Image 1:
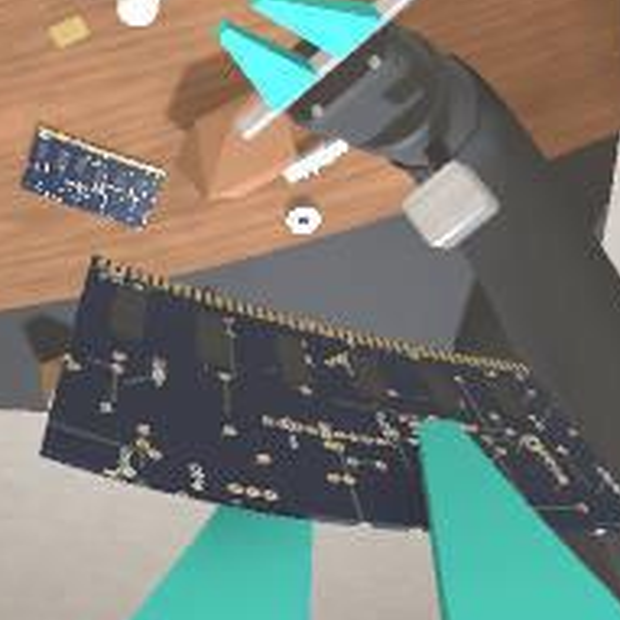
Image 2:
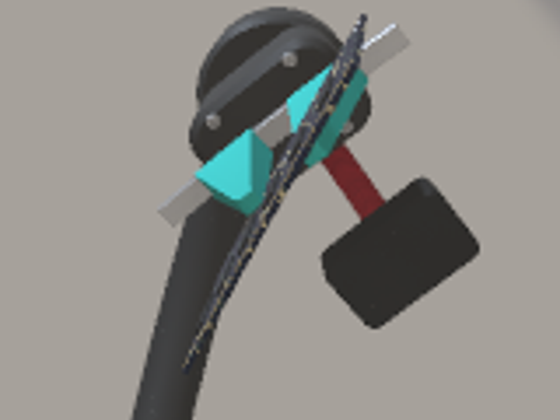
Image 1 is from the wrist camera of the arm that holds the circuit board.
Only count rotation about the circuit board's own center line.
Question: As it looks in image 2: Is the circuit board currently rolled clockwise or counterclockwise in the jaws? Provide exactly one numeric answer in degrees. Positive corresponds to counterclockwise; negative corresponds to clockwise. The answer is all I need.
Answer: 24.3
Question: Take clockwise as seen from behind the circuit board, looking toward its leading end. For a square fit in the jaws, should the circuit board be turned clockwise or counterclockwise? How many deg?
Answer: counterclockwise, 24.3 degrees
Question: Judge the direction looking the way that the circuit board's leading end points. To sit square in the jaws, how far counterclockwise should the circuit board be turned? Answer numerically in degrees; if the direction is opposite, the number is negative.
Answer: 24.3
